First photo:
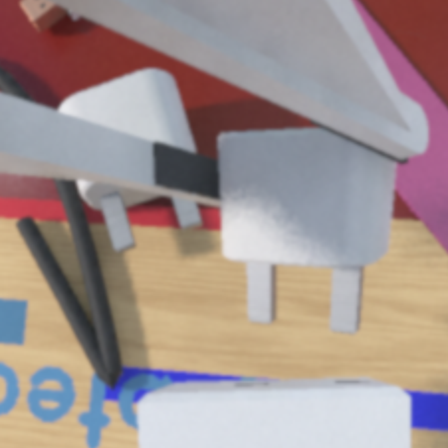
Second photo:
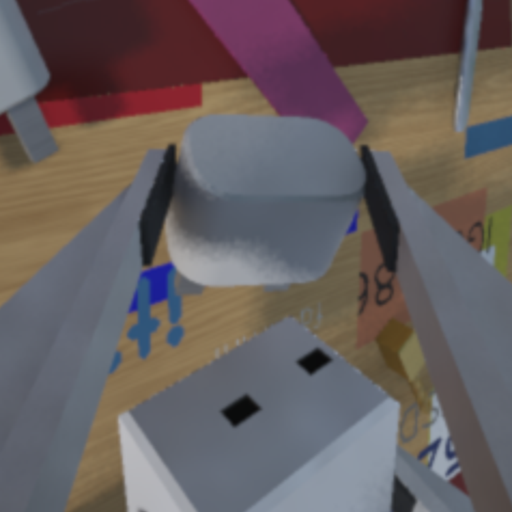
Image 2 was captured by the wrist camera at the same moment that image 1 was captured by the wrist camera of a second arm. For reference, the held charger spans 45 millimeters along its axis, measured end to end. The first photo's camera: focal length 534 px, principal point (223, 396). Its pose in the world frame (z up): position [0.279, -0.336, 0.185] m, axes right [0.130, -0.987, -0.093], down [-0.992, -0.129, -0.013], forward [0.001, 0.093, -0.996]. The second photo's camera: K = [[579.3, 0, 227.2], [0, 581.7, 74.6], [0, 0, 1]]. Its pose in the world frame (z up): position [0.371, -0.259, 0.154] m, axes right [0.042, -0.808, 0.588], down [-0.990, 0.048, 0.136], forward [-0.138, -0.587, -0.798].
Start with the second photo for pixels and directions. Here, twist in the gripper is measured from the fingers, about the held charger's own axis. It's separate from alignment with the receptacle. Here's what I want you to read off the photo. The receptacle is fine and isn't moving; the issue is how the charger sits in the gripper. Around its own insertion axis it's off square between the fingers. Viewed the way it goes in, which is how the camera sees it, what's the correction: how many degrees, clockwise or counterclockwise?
14 degrees clockwise
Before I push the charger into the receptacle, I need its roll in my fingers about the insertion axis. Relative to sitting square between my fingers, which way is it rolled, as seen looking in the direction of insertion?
Counterclockwise
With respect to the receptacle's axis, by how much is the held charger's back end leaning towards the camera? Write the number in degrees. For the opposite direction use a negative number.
16
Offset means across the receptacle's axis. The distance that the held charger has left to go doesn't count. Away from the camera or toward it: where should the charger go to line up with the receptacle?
Toward it
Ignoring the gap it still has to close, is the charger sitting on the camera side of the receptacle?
No
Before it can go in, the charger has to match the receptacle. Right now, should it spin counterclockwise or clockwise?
counterclockwise
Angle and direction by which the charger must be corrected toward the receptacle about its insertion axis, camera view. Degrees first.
24° counterclockwise
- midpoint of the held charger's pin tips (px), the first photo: (302, 326)
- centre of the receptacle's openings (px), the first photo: (301, 383)
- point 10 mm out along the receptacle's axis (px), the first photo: (300, 337)
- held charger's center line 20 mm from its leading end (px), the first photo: (303, 246)
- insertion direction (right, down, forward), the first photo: [0.03, 1.00, 0.09]
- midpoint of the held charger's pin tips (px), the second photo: (231, 287)
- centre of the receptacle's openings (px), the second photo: (279, 384)
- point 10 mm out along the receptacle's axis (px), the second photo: (279, 348)
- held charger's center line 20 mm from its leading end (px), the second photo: (249, 233)
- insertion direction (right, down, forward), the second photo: [0.02, 0.95, 0.31]
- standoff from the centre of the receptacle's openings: 1.32 cm
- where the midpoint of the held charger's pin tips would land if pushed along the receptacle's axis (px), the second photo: (232, 330)
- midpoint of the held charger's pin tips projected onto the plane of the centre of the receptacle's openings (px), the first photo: (303, 377)
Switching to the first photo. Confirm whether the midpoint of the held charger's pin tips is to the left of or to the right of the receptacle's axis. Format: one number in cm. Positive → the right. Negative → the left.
0.04
